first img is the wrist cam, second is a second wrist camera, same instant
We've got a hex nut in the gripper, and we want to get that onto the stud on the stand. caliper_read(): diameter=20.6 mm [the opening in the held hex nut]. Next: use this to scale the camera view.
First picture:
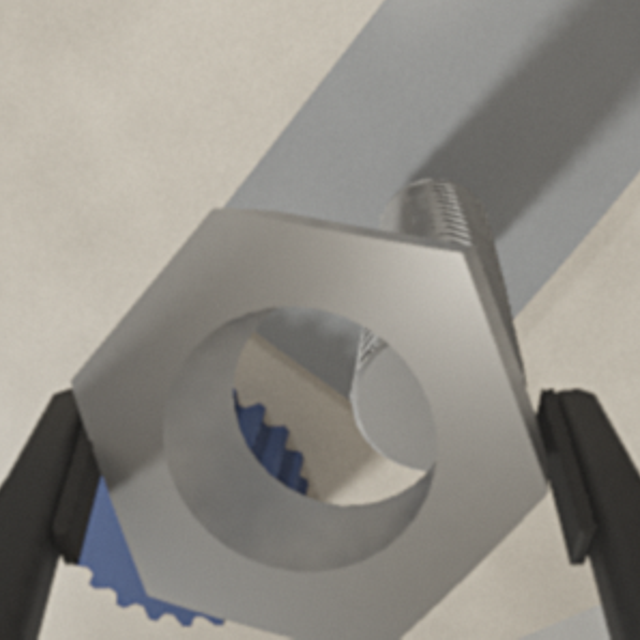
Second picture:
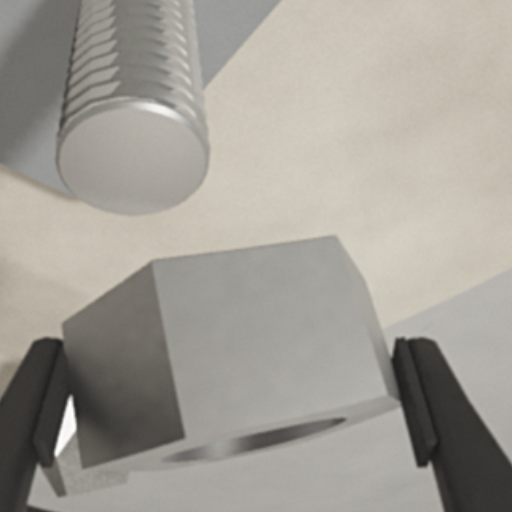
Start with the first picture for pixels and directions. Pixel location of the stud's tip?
(439, 403)
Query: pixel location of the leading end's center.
(341, 399)
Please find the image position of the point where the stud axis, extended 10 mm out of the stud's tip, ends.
(440, 451)
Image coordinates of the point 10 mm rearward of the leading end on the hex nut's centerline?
(316, 423)
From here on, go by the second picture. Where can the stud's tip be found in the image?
(132, 166)
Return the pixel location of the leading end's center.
(221, 302)
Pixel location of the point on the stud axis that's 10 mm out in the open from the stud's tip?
(131, 226)
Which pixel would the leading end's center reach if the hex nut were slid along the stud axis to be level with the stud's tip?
(210, 208)
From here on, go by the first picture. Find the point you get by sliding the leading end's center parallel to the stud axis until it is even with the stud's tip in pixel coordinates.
(354, 331)
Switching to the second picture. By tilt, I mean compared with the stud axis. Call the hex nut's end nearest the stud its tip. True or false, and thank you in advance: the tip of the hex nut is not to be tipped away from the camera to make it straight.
False
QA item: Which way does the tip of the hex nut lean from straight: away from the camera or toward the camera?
The tip leans 17° toward the camera.
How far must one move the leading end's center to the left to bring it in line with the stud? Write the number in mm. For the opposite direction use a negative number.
9.6
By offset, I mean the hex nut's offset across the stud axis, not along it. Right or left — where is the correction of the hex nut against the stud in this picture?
Left
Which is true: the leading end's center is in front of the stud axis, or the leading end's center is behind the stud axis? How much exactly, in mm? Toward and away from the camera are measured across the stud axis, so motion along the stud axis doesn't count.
behind, 8.3 mm
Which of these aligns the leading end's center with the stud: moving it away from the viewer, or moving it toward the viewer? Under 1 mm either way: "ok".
toward
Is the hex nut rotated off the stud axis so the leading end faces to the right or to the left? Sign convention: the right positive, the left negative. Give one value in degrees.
-7
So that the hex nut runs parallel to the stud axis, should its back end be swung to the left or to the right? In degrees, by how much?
left, 7 degrees
